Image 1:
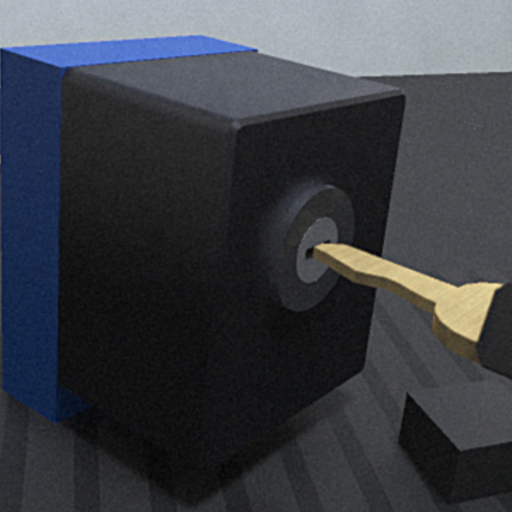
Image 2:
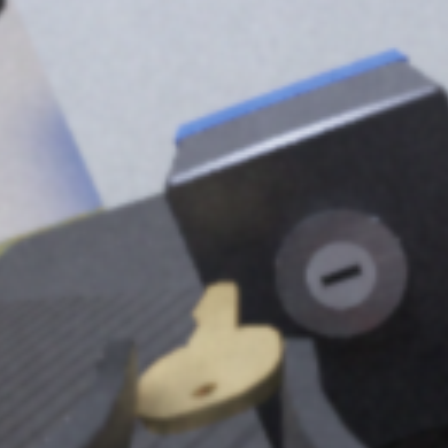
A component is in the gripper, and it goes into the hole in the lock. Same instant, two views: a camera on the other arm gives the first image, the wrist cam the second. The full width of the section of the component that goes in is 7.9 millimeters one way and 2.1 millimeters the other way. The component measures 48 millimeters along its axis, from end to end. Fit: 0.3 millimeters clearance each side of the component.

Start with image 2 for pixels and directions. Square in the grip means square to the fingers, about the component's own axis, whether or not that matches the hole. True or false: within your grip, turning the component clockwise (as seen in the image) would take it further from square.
False
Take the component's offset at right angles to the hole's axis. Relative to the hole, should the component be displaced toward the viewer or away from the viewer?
Away from the viewer
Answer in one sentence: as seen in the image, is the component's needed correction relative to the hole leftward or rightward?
Its needed correction is rightward.
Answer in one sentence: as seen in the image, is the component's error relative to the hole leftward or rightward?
Its error is leftward.
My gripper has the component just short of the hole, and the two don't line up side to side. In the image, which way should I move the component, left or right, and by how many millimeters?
Right, 24.1 mm
